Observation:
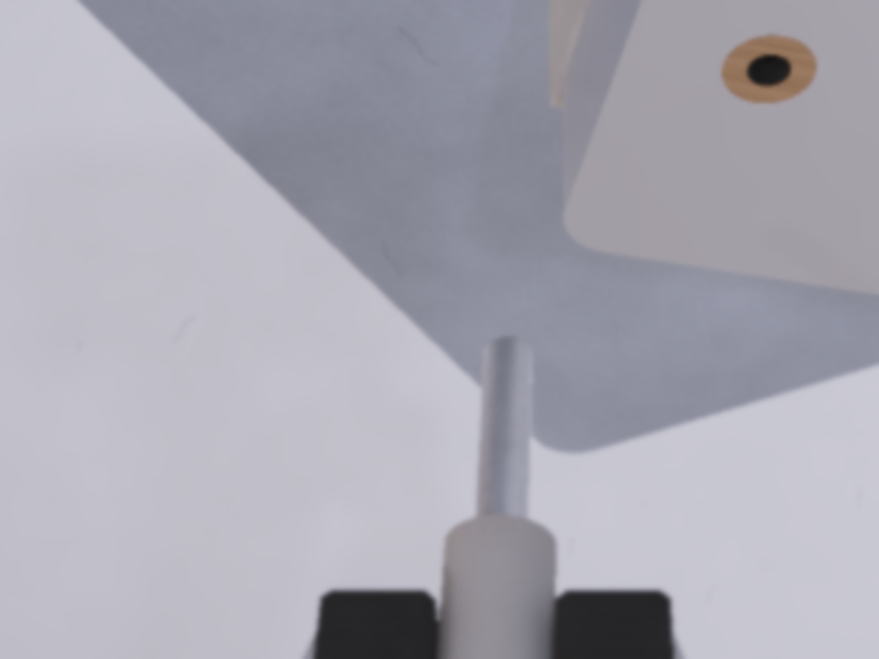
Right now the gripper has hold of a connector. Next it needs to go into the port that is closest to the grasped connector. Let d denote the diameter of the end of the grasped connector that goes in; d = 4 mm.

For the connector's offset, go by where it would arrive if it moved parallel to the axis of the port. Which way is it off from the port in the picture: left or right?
Left
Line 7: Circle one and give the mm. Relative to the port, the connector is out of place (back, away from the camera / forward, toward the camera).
Forward, toward the camera, 2.8 mm
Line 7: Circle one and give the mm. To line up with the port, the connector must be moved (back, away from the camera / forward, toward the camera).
Back, away from the camera, 2.8 mm
